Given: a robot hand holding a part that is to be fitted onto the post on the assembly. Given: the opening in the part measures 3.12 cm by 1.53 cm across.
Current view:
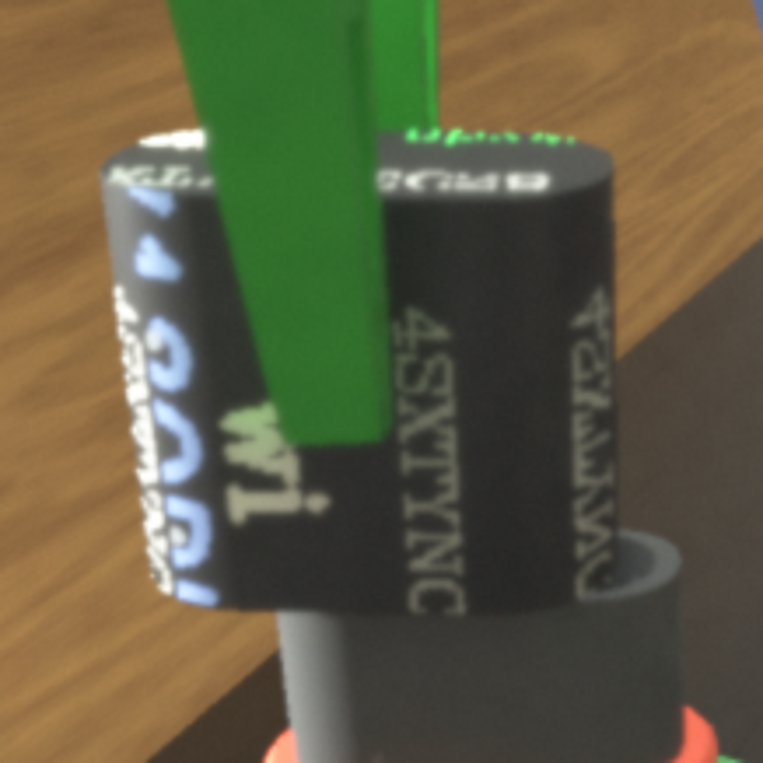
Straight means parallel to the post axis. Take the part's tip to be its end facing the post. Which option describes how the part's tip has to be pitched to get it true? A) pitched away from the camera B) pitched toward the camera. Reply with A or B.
B
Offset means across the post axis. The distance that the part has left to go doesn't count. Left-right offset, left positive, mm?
6.5 mm
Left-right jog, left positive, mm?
-6.5 mm
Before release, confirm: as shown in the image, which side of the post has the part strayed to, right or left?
Left
